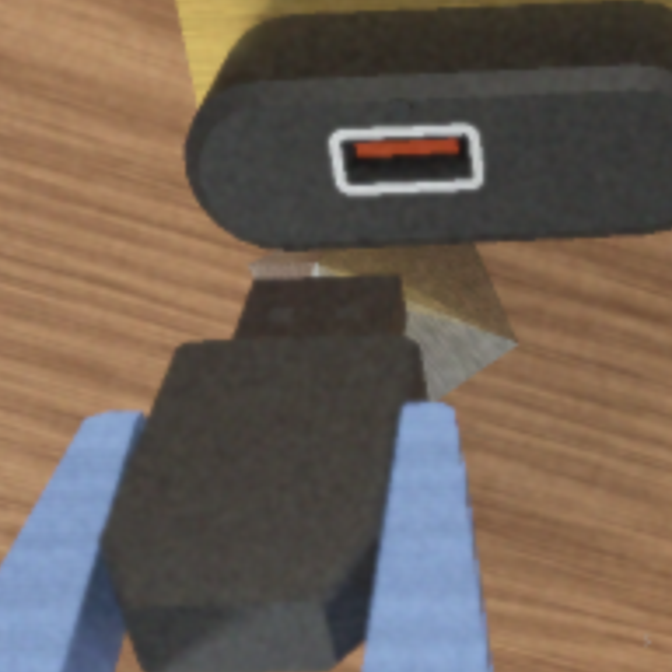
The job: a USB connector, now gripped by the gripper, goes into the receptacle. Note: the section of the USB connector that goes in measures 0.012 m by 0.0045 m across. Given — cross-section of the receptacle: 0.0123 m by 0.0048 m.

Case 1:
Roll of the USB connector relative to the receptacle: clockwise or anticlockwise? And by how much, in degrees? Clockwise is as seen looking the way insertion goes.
0°
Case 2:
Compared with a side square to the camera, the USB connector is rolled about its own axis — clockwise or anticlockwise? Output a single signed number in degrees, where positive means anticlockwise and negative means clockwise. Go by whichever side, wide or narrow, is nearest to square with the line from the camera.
+23
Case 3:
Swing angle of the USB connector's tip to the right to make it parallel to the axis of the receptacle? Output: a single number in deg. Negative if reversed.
0
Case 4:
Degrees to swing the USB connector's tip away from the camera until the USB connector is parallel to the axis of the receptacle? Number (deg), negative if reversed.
+5
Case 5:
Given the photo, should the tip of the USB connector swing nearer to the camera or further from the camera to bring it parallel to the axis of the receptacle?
further
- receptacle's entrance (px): (407, 159)
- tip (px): (331, 298)
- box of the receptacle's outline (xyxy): [338, 133, 474, 185]
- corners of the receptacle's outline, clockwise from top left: (338, 139), (469, 133), (474, 180), (346, 185)
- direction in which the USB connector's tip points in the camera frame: [-0.02, -0.61, 0.79]
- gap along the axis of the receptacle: 28.4 mm
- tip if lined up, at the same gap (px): (371, 301)
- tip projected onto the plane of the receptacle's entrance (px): (373, 156)
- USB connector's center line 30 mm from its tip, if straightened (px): (268, 511)
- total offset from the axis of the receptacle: 3.2 mm
